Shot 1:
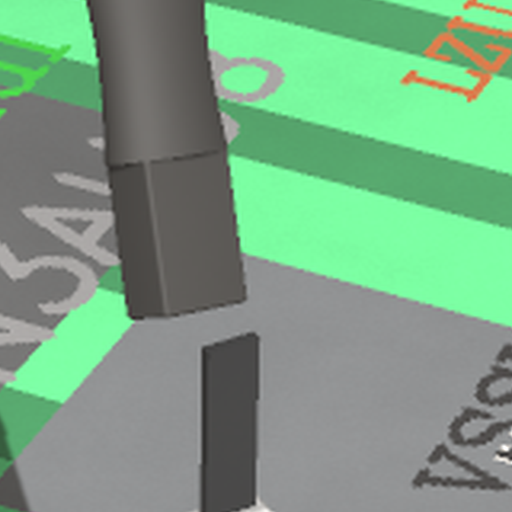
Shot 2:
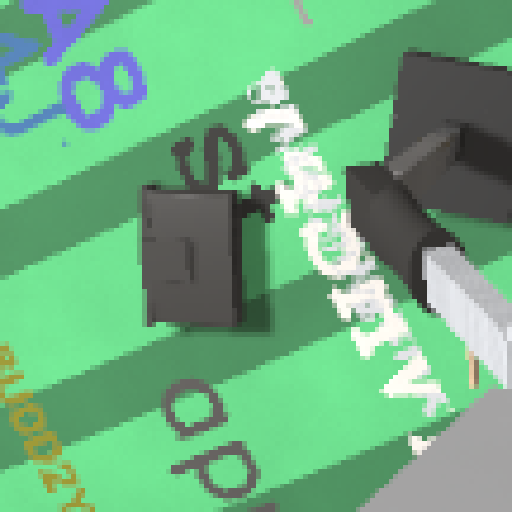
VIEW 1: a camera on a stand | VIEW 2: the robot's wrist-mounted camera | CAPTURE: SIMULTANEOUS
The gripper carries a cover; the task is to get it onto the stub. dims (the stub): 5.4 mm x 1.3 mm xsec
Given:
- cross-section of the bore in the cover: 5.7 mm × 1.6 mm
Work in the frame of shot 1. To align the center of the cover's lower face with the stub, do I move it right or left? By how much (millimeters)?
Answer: Right, 4.0 mm
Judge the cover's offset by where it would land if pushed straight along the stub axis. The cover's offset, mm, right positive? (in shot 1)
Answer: -4.0 mm
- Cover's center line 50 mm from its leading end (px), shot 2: (492, 328)
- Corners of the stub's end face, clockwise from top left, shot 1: (202, 346), (253, 331), (260, 338), (208, 354)
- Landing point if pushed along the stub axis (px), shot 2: (370, 189)
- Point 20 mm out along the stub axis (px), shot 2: (335, 237)
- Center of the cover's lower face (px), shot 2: (364, 193)
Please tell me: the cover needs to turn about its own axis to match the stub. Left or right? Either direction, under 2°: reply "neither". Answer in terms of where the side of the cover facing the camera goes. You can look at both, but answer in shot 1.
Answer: Left
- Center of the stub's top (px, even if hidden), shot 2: (363, 214)
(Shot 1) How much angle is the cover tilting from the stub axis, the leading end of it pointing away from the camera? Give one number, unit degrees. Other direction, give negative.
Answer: -30.4
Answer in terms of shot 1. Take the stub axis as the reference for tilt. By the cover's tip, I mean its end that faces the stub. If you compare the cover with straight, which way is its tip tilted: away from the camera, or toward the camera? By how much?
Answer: Toward the camera, 30.4 degrees
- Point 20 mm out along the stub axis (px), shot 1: (235, 159)
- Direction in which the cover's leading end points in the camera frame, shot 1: [0.13, 0.99, 0.09]
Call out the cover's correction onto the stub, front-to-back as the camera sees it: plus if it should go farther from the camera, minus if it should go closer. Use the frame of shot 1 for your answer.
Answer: +1.6 mm
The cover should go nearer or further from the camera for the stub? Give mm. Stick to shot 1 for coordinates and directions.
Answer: Further, 1.6 mm.
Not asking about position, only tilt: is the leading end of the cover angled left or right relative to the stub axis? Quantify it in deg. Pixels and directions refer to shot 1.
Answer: Right, 8.5°
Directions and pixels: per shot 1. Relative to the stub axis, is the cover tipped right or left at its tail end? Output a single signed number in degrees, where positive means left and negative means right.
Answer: 8.5
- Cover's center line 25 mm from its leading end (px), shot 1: (151, 37)
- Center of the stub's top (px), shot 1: (231, 342)
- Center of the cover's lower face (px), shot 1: (188, 310)
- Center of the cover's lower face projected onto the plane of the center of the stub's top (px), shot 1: (187, 352)
